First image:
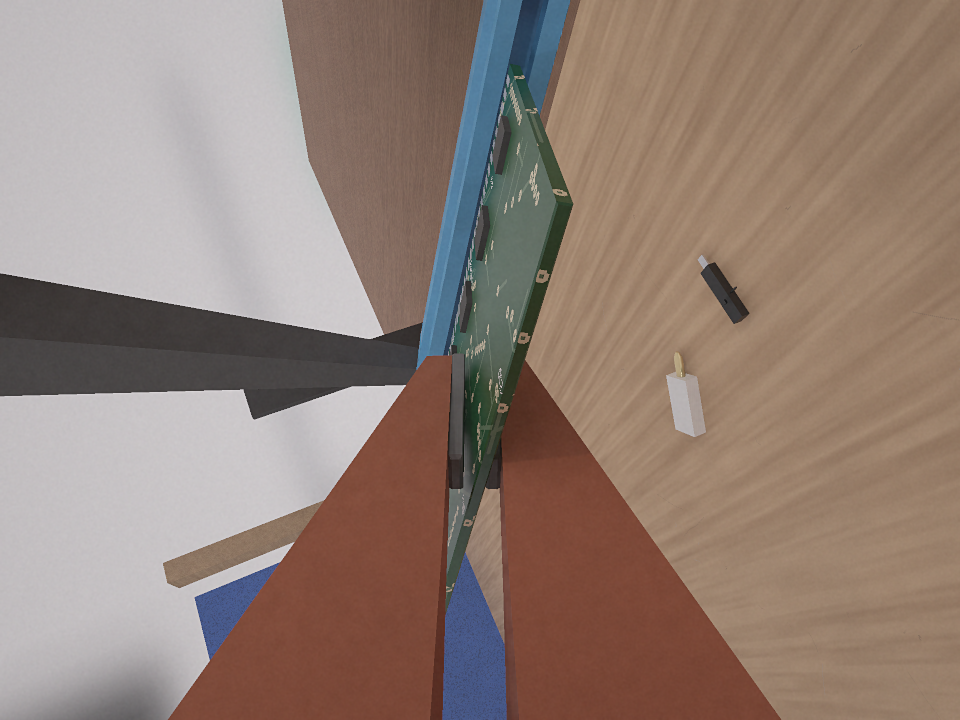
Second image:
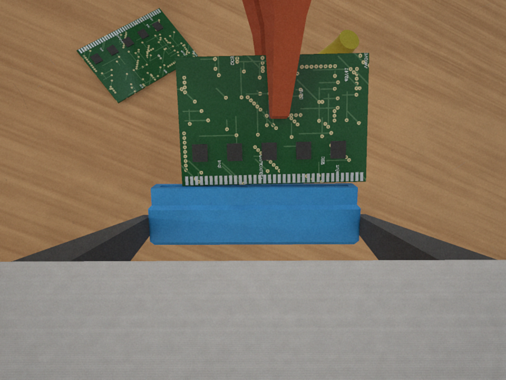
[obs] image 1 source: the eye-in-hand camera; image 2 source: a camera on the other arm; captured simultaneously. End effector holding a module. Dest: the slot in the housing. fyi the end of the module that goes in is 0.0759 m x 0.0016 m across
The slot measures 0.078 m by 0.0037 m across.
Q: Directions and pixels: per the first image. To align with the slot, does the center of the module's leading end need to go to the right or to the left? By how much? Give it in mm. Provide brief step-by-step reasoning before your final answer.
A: Leading end at (468, 277), slot at (480, 236)
Gap along the axis ≈ 0.9 mm
Pushed straight in, it lands at (468, 274)
Its miss has a component of 11.2 px to the left
Scale that way ≈ 5.33 px/mm
Offset = 11.2 / 5.33 = 2.1 mm
Answer: 2.1 mm right
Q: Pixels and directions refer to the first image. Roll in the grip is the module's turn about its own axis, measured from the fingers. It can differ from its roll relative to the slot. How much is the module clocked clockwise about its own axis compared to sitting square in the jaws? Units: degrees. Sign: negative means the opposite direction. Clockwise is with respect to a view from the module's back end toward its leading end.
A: +11
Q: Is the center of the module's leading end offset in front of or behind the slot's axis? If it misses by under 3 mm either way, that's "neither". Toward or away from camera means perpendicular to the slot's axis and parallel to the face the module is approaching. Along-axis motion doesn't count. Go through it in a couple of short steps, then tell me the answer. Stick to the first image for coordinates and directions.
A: The first image: leading end at (468, 277), slot at (480, 236)
The second image: leading end at (274, 183), slot at (254, 185)
Let g be the gap along the axis, d the offset away from the first image's camera, and s the offset to the right in the first image
s ≈ -2.1 mm
In the first image it looks 7.5 mm out along the axis: 0.46 g + 0.89 d + 0.02 s = 7.5
In the second image it looks 0.8 mm out along the axis: 0.98 g + 0.04 d + 0.19 s = 0.8
Solving: g = 0.9 mm, d = 8.0 mm
Answer: Behind
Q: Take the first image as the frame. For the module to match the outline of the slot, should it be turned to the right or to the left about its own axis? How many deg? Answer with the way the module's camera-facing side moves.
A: 1° right
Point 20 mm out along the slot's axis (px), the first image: (480, 296)
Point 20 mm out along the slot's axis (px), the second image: (254, 137)
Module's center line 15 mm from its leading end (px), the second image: (273, 147)
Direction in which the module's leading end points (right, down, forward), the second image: [0.02, 0.99, 0.16]
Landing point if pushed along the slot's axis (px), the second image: (274, 185)
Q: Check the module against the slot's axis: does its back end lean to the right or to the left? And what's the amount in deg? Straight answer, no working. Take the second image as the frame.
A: 1° left
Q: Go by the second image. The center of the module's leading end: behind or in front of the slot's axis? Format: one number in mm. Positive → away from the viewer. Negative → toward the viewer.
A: -0.2
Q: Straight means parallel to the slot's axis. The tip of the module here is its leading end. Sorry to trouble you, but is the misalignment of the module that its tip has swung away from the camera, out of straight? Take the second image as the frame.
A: No
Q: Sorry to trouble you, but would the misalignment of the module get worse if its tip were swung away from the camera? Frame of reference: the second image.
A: No
